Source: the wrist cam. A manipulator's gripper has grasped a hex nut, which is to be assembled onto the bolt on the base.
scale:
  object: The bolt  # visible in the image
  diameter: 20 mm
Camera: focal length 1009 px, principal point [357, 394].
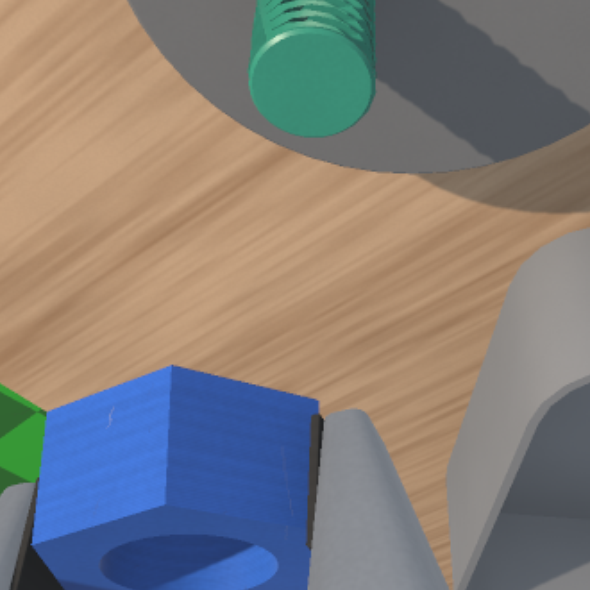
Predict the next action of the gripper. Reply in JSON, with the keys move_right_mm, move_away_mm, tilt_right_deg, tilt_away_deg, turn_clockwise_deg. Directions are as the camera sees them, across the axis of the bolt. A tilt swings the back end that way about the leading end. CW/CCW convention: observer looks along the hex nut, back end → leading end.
{"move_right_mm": 11.7, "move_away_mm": -15.3, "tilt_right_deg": -4, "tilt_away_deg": -9, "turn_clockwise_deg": 0}
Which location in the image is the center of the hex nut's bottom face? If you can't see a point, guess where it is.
[193, 439]
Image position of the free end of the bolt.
[311, 87]
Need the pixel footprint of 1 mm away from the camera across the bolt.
5.7
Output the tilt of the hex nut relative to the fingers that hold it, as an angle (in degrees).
10
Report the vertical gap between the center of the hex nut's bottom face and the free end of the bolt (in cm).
5.69
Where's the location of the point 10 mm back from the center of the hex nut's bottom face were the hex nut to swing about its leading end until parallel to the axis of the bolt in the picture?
[185, 506]
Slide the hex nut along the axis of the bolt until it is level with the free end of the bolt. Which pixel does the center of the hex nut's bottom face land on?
[230, 159]
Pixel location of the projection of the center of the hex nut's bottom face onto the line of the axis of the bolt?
[297, 370]
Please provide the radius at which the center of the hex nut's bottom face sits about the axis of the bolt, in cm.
1.93
